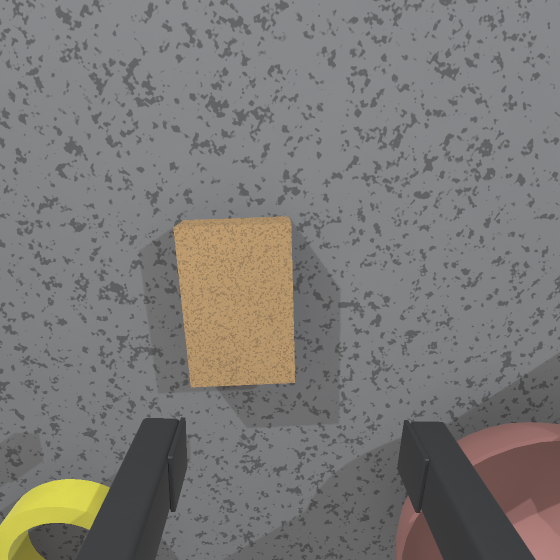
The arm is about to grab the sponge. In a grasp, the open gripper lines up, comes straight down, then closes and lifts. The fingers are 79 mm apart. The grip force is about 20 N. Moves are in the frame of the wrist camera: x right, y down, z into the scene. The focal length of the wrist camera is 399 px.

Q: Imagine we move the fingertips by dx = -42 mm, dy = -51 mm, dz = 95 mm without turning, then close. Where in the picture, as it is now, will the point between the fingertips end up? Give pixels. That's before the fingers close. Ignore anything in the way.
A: (219, 295)

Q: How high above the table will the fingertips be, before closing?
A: 9 mm

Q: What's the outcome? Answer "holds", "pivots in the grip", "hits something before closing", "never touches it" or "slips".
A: hits something before closing
